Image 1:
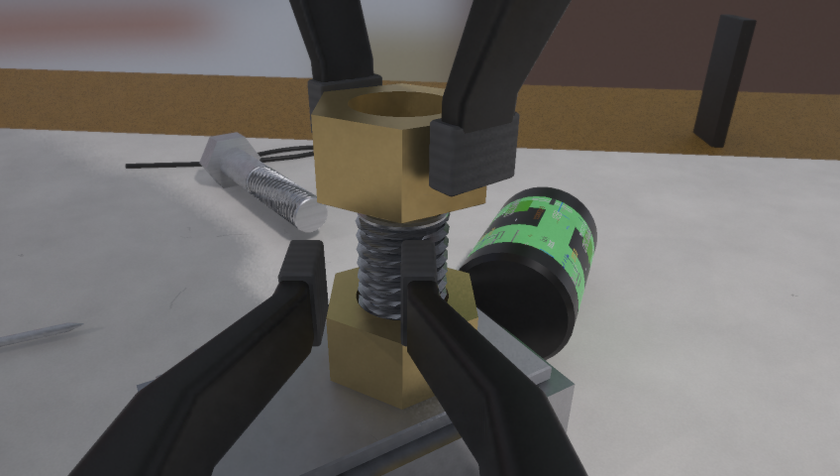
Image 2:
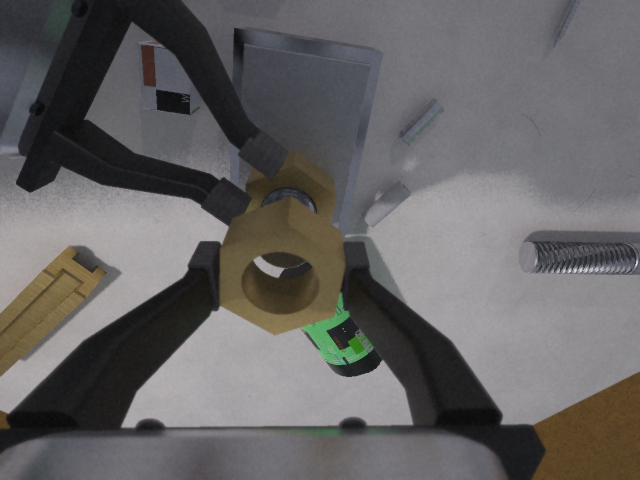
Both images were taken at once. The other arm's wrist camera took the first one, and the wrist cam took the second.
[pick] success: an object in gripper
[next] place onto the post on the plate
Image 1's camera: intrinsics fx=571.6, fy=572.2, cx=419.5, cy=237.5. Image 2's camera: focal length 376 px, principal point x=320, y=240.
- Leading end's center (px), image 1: x=401, y=186
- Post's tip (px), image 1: x=402, y=205
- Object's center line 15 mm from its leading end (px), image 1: x=402, y=126
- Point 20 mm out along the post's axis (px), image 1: x=403, y=126
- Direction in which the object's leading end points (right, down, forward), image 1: [-0.02, 0.90, 0.45]
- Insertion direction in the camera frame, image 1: [-0.02, 0.90, 0.45]
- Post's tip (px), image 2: x=284, y=244
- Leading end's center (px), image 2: x=284, y=250
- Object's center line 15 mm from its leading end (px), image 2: x=281, y=275
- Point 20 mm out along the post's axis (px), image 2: x=281, y=275
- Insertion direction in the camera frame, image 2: [-0.02, -0.51, 0.86]
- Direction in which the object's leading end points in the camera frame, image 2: [-0.02, -0.51, 0.86]
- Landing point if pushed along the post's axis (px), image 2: x=285, y=243
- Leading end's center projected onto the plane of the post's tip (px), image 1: x=401, y=204
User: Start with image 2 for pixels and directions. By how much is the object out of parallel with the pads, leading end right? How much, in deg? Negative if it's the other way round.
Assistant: 0
